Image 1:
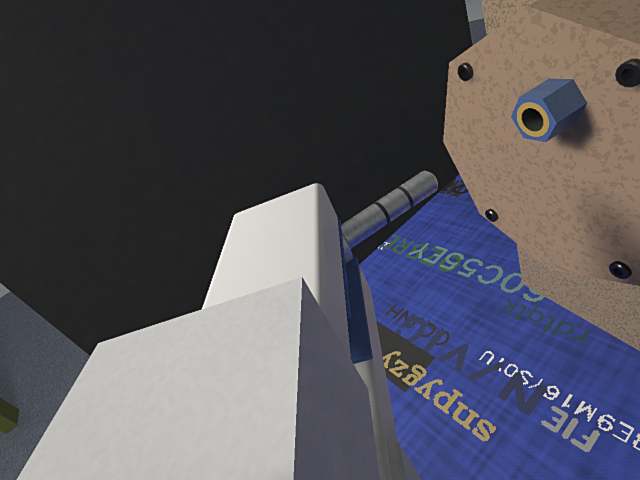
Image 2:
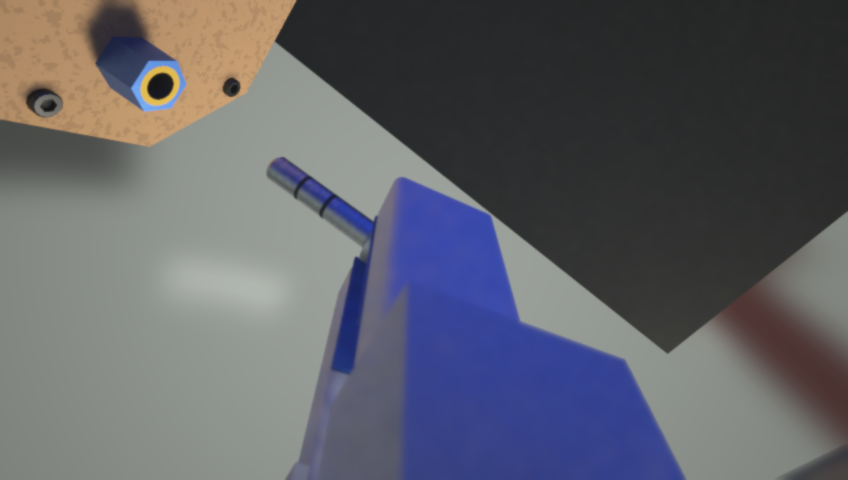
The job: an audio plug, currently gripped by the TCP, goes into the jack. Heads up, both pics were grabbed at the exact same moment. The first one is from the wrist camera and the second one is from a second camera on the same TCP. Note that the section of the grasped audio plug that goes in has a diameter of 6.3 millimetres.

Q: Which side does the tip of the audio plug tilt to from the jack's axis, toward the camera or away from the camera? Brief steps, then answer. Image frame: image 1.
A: If it were straight, the audio plug would be seen about 63° from end-on
It's seen about 61° from end-on
Its rear end leans 63 - 61 = 2° toward the camera, so its tip points away from the camera
So: away

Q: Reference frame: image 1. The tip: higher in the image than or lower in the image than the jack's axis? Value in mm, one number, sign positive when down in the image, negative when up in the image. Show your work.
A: Tip at (431, 179), jack at (532, 119)
Gap along the axis ≈ 34.4 mm
Pushed straight in, it lands at (529, 116)
Its miss has a component of 4.3 px up in the image
Scale that way ≈ 3.6 px/mm
Offset = 4.3 / 3.6 = 1.2 mm
So: -1.2

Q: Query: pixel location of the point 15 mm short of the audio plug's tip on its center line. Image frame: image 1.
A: (387, 209)

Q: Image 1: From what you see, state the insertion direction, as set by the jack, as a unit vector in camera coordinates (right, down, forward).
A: [0.83, -0.53, 0.14]

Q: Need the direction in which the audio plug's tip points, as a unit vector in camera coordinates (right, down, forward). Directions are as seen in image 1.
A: [0.82, -0.54, 0.17]

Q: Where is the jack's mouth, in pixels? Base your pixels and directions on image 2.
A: (160, 86)

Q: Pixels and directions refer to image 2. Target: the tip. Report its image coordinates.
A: (273, 166)

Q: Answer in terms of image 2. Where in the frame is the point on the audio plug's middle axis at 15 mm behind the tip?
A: (323, 202)

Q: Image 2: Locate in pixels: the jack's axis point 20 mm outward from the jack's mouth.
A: (224, 130)

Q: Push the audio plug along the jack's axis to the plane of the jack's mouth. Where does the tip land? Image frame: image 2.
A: (162, 89)
